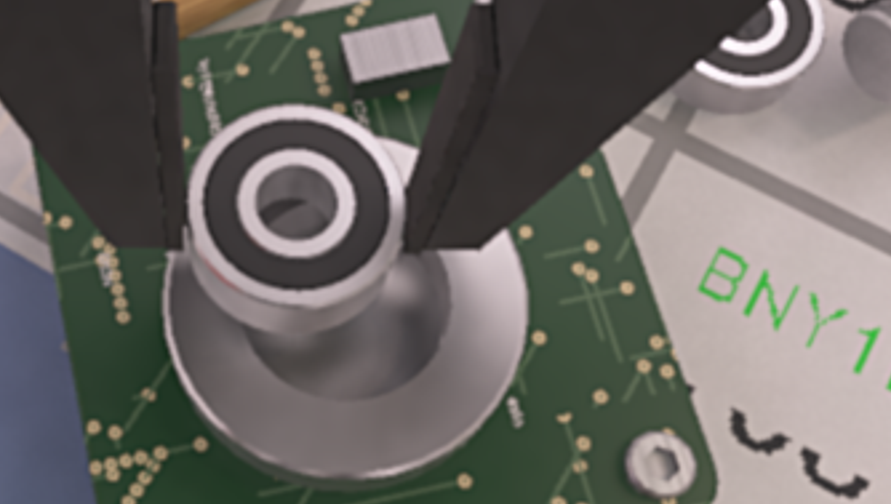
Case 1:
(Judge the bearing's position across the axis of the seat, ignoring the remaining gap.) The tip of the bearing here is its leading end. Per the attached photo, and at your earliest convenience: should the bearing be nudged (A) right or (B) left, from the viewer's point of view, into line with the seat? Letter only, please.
A
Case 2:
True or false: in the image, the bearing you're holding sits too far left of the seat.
True
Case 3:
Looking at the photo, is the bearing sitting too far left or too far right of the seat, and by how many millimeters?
Too far left, 5.3 mm
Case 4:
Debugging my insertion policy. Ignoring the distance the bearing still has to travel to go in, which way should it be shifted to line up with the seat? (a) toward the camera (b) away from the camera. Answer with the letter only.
a
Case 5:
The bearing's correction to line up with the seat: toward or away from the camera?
Toward
